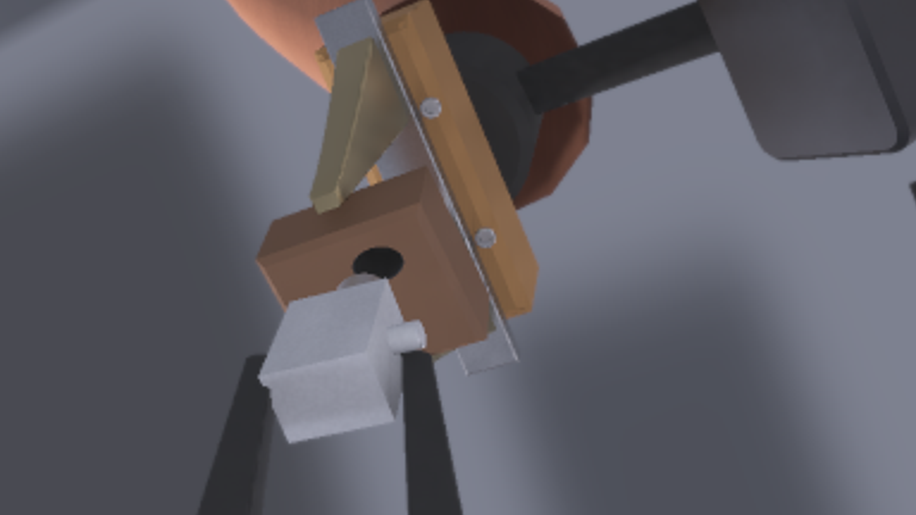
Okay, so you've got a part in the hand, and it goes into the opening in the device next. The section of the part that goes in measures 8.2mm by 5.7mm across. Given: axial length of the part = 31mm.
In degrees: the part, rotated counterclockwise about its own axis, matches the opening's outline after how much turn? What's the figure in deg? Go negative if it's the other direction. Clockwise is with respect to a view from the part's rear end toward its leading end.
+4
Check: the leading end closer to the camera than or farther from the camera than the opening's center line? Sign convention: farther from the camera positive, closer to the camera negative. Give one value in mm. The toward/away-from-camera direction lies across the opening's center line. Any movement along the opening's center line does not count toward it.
-2
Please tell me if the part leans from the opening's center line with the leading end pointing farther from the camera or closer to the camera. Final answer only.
farther
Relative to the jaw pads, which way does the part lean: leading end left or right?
right
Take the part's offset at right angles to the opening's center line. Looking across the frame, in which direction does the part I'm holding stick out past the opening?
To the left.
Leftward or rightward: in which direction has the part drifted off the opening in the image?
Leftward
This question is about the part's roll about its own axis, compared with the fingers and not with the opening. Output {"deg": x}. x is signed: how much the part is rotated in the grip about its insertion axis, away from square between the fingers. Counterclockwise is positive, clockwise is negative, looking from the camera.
{"deg": 18}
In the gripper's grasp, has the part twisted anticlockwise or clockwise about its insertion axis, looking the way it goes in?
Anticlockwise
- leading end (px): [361, 288]
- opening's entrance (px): [377, 264]
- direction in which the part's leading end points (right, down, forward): [0.19, -0.37, 0.91]
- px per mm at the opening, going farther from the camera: 4.8
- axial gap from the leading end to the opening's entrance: 12 mm
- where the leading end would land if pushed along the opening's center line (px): [370, 251]
